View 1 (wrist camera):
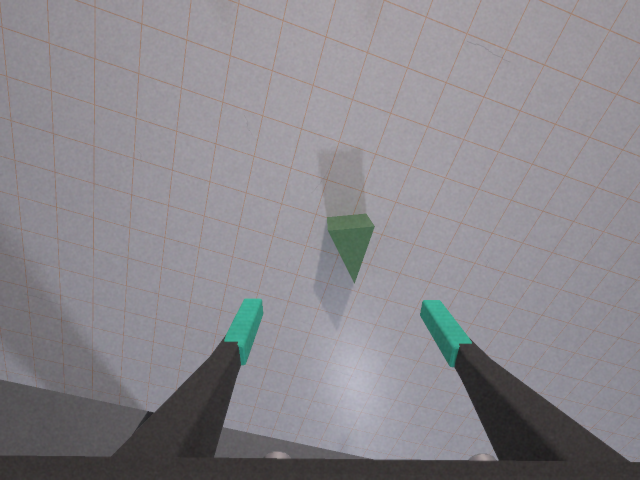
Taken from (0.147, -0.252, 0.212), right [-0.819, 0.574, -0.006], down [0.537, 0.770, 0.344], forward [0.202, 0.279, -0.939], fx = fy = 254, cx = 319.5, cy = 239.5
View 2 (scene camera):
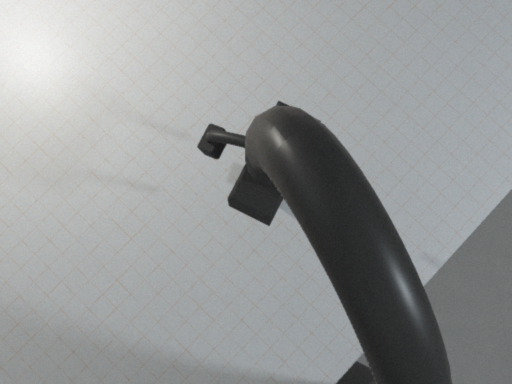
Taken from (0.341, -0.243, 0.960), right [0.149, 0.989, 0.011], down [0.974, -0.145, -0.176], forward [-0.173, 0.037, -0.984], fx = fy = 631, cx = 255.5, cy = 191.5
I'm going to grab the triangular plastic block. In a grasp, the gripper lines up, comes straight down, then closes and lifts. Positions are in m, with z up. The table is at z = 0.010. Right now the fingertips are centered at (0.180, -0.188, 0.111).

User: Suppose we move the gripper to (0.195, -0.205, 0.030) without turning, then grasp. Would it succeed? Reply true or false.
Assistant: false
